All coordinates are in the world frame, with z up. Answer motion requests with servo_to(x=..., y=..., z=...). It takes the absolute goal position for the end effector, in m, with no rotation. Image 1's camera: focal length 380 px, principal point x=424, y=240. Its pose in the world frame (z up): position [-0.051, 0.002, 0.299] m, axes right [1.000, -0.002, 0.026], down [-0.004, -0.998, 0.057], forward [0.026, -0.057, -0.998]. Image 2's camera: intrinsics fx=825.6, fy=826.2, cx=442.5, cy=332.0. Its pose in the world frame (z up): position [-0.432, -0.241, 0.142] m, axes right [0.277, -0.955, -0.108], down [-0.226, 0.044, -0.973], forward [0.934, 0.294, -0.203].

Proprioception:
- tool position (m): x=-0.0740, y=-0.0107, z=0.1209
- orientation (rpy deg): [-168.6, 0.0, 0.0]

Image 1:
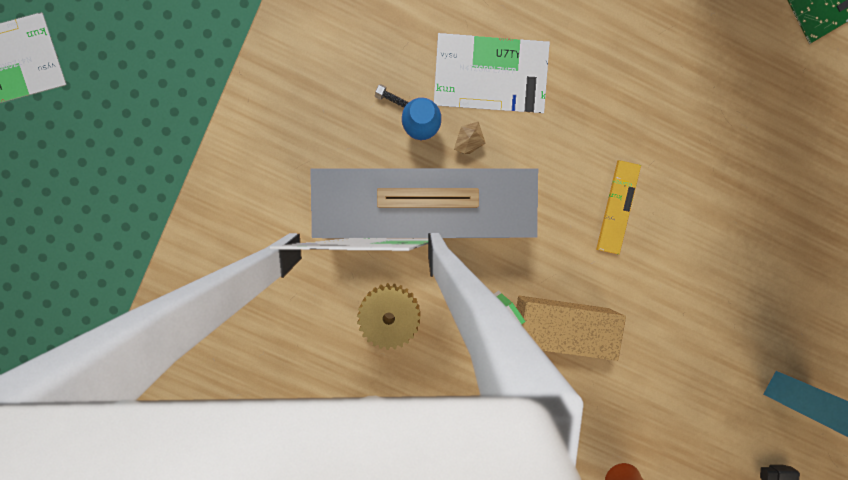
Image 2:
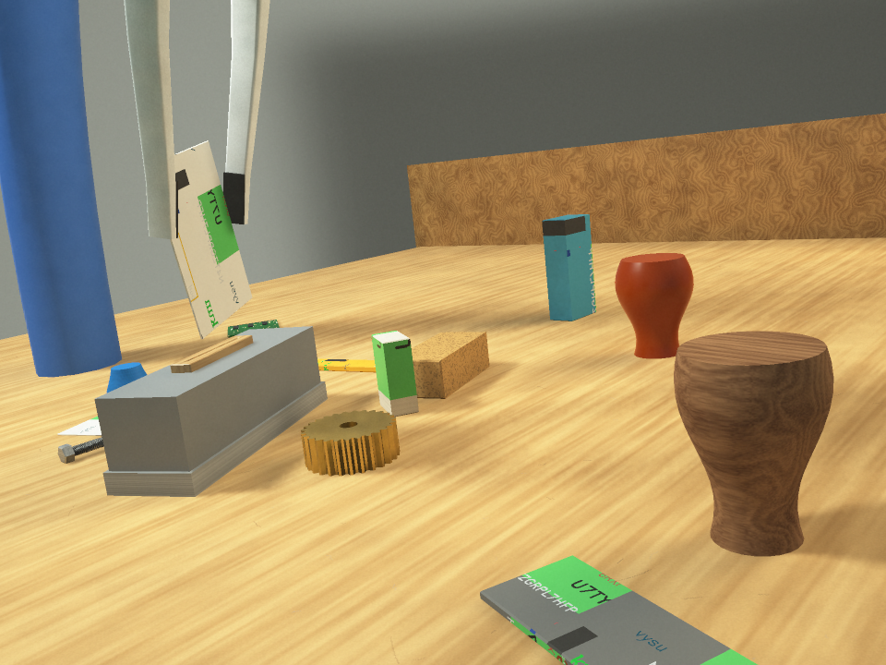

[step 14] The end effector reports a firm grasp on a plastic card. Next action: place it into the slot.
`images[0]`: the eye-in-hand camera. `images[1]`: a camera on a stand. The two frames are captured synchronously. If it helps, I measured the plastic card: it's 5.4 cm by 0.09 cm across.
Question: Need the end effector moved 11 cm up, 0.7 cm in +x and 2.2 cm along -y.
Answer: servo_to(x=-0.0670, y=-0.0327, z=0.2309)
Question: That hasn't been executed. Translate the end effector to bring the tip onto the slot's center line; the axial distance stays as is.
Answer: servo_to(x=-0.0534, y=0.0146, z=0.1209)
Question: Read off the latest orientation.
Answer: [-168.6, 0.0, 0.0]
